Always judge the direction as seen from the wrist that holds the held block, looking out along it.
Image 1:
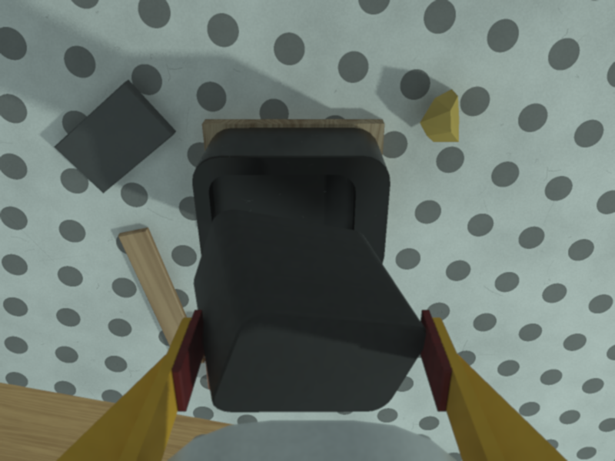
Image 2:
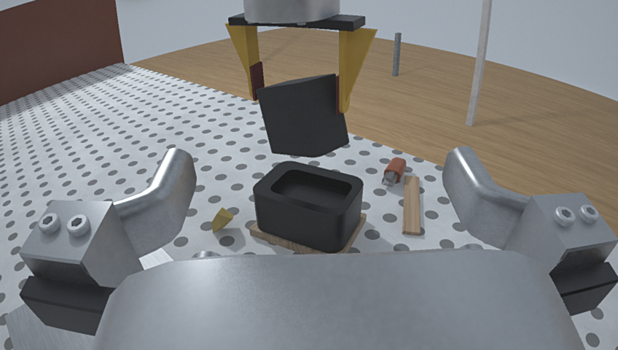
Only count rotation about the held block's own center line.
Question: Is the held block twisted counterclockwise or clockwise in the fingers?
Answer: Clockwise
